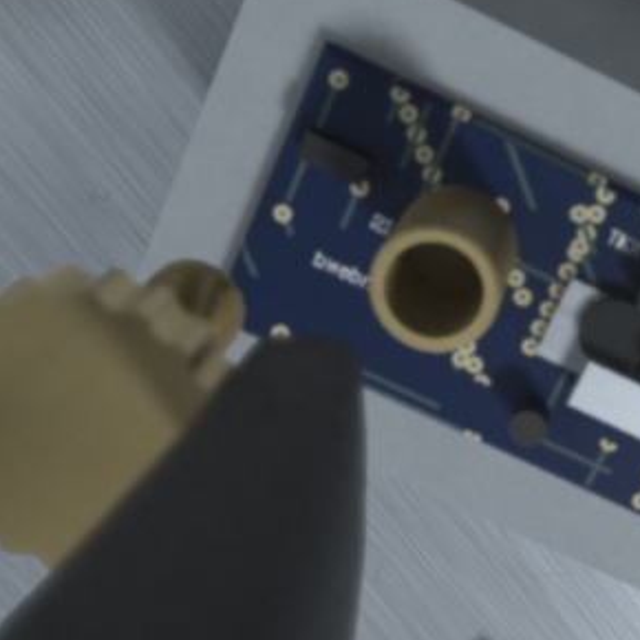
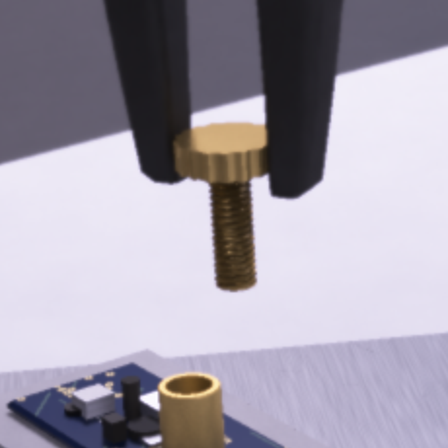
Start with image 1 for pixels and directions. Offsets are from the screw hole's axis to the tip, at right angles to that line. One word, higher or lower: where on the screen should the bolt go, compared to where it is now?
lower
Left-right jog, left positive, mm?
-14.8 mm
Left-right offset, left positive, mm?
14.8 mm
